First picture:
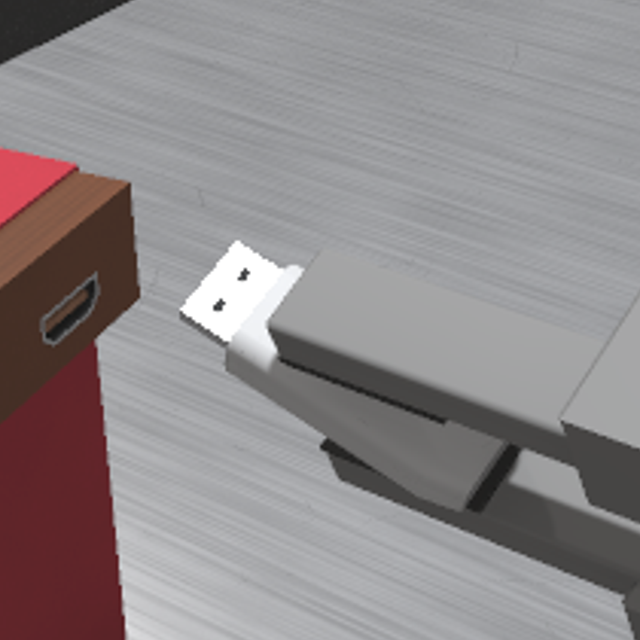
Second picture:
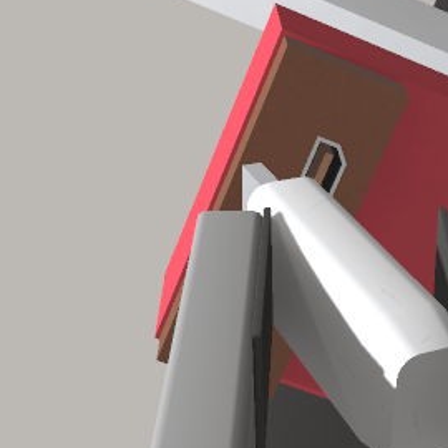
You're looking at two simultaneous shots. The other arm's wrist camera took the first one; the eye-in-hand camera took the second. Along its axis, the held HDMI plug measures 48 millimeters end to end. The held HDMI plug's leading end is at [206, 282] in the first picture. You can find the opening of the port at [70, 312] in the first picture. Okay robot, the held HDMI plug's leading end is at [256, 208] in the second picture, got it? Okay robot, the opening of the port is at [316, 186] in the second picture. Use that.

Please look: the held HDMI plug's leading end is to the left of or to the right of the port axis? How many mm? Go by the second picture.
Left, 9 mm

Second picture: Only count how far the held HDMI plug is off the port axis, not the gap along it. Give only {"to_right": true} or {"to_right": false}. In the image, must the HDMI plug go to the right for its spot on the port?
{"to_right": true}
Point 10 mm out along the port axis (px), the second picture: [321, 205]
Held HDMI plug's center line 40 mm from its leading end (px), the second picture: [392, 364]

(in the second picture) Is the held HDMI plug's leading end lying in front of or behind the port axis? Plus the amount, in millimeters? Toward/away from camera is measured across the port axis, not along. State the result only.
In front, 6 mm

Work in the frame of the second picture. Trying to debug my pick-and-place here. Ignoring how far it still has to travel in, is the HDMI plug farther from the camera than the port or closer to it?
Closer

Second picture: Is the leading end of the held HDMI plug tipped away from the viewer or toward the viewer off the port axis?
Toward
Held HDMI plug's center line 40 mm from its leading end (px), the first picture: [440, 433]

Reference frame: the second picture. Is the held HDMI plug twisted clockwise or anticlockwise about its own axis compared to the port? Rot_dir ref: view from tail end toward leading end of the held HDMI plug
Anticlockwise

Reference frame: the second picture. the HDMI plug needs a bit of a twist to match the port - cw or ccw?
cw

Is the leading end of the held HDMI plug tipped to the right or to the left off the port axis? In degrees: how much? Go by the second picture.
Left, 19 degrees

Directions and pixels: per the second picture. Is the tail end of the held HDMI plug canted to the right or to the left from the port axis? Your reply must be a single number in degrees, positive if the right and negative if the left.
+19
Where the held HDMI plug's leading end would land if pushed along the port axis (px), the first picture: [64, 249]
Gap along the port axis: 24 mm
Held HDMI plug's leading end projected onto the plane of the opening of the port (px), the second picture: [253, 161]
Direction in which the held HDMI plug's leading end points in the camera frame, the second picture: [-0.41, -0.45, 0.79]
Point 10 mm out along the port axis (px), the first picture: [127, 326]
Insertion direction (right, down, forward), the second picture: [-0.07, -0.33, 0.94]

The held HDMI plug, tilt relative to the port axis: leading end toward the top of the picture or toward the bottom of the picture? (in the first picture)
Up

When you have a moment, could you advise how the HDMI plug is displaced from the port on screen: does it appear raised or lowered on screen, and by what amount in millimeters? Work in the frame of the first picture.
Raised, 9 mm

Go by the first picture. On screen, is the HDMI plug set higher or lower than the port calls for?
higher
